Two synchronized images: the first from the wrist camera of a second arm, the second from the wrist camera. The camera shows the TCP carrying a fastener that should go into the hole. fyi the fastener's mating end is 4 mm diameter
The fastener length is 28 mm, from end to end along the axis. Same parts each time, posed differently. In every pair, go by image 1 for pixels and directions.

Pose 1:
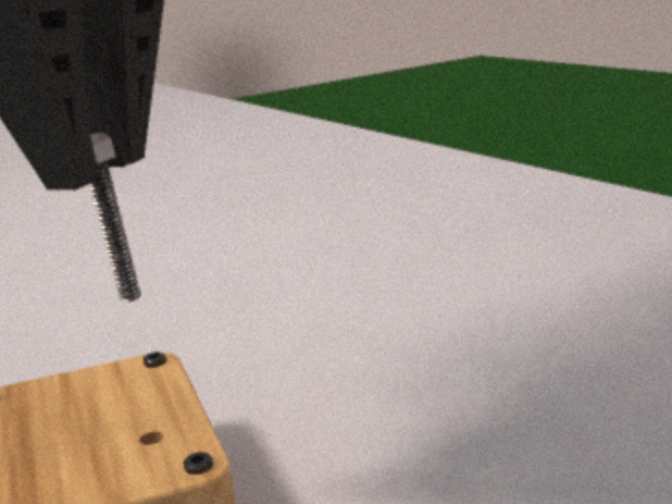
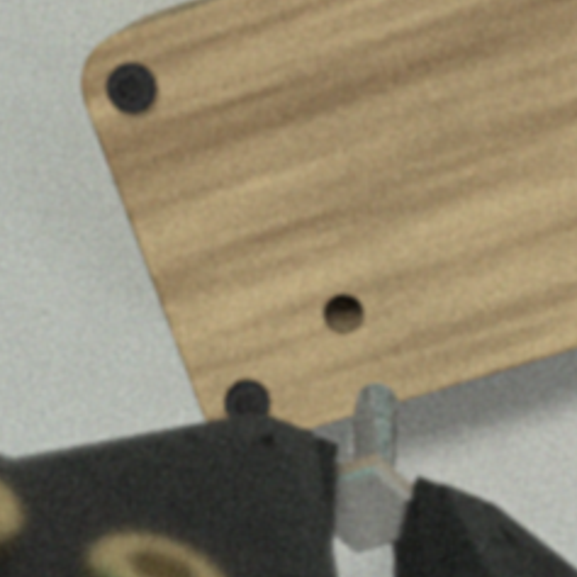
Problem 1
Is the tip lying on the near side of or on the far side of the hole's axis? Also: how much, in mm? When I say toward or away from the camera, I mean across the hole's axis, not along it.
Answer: Far side, 3.3 mm
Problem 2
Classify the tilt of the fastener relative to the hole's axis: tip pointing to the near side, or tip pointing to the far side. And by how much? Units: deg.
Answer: Far side, 1°
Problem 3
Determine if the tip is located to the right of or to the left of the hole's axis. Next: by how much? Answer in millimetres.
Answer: Right, 1.5 mm
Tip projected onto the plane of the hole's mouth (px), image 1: [157, 427]
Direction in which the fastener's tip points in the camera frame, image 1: [0.10, 0.86, 0.51]

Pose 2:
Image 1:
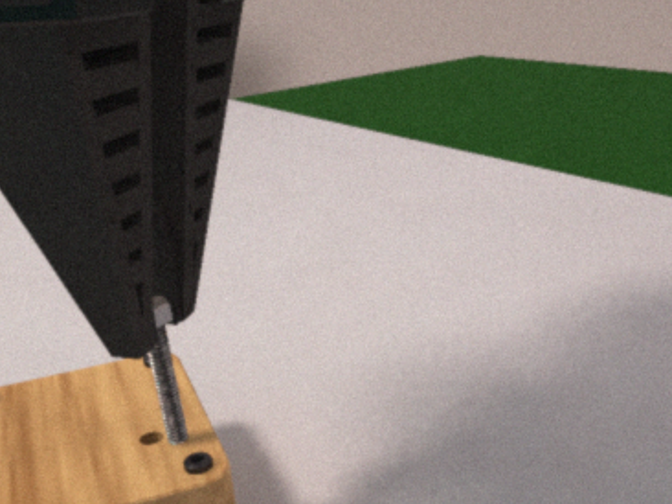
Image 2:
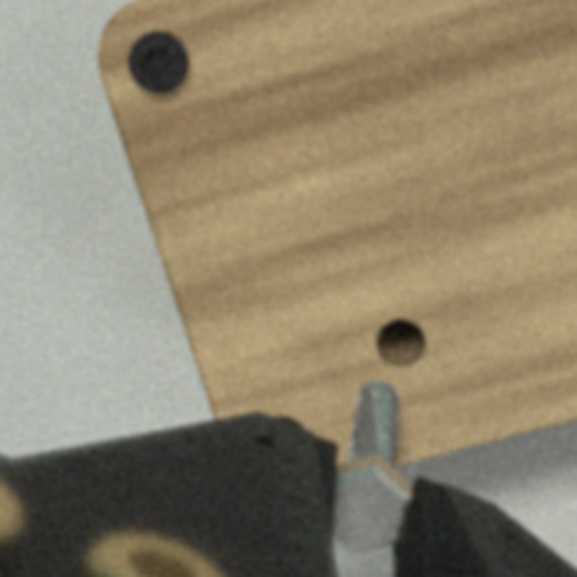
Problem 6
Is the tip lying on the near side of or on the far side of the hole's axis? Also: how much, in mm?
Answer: Near side, 3.0 mm
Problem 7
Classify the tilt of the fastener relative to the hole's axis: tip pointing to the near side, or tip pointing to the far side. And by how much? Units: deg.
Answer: Far side, 1°
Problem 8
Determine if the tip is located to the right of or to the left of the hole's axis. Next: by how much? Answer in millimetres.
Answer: Right, 4.9 mm
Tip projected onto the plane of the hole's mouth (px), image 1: [178, 441]
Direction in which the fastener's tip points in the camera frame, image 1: [0.08, 0.86, 0.50]

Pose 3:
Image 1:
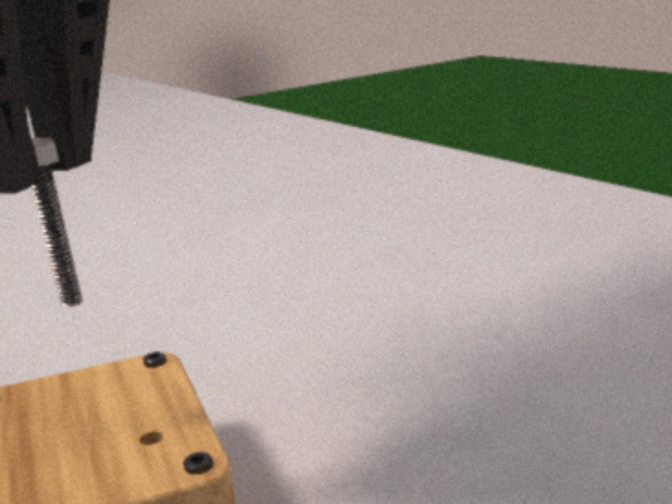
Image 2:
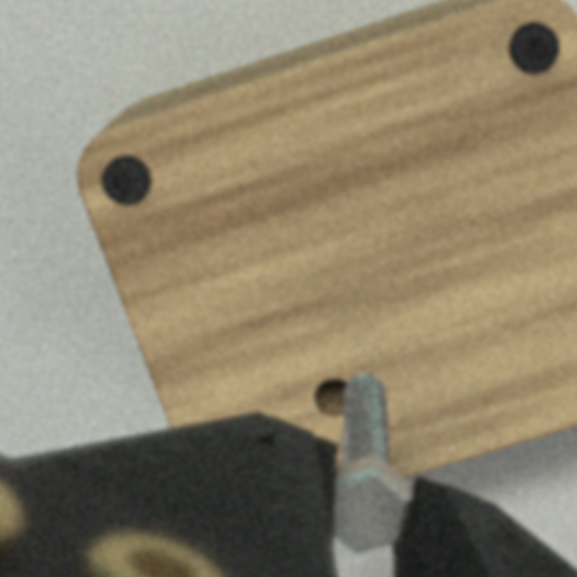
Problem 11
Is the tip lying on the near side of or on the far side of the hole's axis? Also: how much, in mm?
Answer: Far side, 6.0 mm
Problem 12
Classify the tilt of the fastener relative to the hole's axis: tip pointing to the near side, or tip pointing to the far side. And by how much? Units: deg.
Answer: 0°
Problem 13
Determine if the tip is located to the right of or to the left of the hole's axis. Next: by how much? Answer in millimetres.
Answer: Left, 8.4 mm
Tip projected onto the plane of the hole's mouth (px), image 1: [103, 432]
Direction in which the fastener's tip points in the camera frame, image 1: [0.06, 0.88, 0.47]
